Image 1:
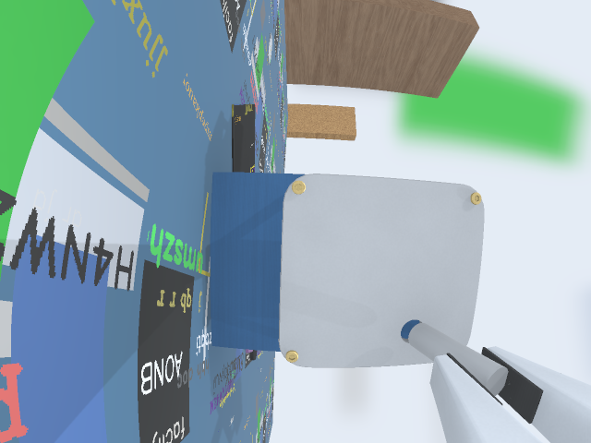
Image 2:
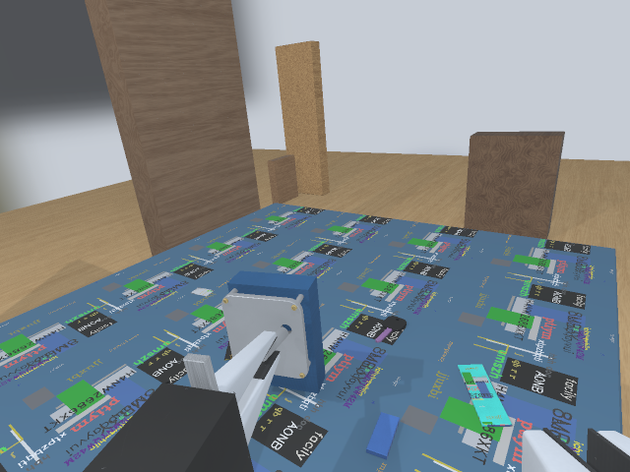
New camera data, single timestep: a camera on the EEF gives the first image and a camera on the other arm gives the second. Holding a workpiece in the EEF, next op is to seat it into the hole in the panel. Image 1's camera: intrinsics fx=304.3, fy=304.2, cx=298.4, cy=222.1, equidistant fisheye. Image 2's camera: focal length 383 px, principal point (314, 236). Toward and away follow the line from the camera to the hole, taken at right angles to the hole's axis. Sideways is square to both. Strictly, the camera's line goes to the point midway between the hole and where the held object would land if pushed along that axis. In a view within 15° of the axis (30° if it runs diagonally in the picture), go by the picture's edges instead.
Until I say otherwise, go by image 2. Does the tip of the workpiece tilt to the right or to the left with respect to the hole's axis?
Right
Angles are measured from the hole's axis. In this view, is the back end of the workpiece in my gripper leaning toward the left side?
Yes
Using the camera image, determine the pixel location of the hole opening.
(286, 329)
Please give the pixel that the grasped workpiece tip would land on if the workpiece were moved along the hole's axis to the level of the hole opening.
(285, 328)
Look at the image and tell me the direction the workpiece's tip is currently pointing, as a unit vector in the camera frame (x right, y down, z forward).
[0.30, -0.16, 0.94]
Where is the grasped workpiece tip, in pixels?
(282, 332)
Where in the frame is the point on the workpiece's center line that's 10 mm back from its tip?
(278, 337)
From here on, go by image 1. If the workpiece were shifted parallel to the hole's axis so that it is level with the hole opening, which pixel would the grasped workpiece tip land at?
(414, 329)
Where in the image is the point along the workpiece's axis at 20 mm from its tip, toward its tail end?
(450, 354)
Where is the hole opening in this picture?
(412, 331)
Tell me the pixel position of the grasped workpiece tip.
(419, 335)
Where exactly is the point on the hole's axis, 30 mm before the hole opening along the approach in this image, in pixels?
(443, 364)
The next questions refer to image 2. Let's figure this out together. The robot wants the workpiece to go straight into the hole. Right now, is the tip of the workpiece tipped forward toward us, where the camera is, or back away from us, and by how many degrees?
Back away from us, 11 degrees.
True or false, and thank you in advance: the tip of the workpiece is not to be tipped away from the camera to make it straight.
True
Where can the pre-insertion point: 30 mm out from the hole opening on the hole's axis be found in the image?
(272, 351)
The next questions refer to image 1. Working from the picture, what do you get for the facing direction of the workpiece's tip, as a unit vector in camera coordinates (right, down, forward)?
[-0.22, -0.04, 0.97]
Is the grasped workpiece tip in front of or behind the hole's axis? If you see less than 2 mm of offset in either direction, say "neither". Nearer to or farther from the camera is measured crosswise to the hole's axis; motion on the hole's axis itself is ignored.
neither
